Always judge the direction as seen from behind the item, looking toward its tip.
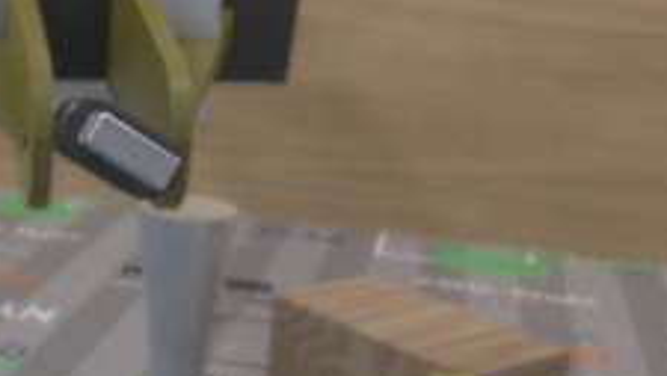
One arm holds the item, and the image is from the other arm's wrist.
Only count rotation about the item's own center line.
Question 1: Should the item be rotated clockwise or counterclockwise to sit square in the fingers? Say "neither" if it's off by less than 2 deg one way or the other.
clockwise

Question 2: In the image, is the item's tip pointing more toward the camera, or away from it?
toward
